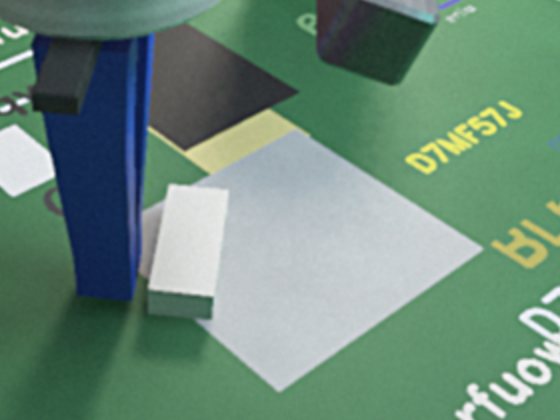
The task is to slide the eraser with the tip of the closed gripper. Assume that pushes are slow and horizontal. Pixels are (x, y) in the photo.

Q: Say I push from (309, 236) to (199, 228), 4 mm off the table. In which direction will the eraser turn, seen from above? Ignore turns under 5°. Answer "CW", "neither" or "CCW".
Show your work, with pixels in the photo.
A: In the photo, it goes mostly left.
The center of mass is at (189, 249).
The push's line passes above the center of mass.
Pushing left, above the center of mass, turns it counterclockwise.
Answer: CCW
